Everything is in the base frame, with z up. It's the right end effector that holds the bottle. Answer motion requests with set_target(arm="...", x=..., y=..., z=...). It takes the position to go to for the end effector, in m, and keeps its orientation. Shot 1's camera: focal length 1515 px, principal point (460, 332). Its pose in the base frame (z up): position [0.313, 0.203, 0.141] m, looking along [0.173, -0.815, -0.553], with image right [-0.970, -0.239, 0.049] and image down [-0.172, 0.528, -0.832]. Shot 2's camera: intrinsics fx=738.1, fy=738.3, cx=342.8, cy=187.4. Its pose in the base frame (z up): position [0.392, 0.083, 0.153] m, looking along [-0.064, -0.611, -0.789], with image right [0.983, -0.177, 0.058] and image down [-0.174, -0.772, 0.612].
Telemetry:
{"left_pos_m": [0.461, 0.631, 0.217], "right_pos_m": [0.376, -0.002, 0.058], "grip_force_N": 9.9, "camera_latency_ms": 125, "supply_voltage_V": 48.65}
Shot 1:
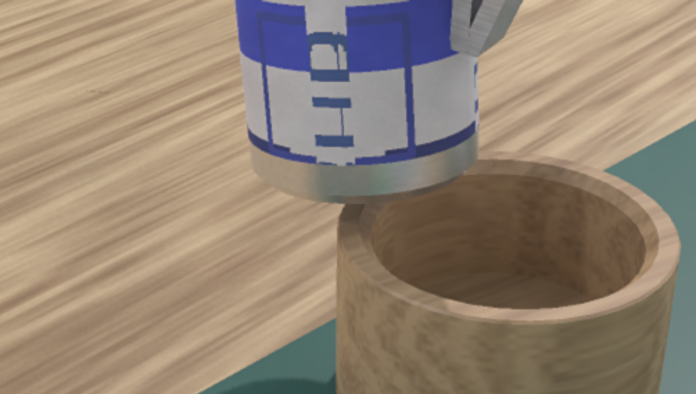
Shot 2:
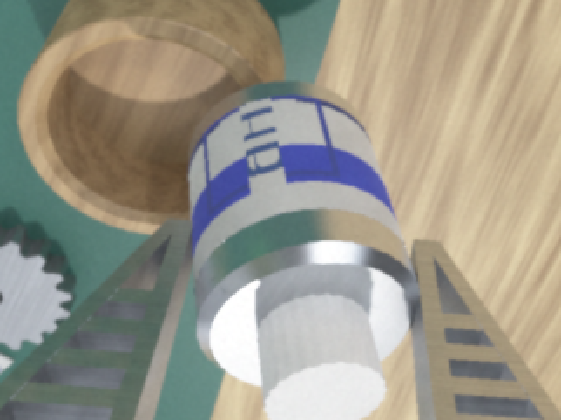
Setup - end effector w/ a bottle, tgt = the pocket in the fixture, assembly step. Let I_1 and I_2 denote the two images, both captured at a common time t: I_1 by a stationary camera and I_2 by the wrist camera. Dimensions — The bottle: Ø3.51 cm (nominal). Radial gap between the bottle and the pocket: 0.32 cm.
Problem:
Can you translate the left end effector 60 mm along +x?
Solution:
set_target(arm="left", x=0.521, y=0.631, z=0.217)

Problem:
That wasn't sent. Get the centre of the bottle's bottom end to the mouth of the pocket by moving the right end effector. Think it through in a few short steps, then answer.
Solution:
Now at [0.376, -0.002, 0.058]
Move by [-0.024, 0.006, -0.003]
x: 0.376 - 0.024 = 0.352
y: -0.002 + 0.006 = 0.004
z: 0.058 - 0.003 = 0.055
Answer: set_target(arm="right", x=0.352, y=0.004, z=0.055)
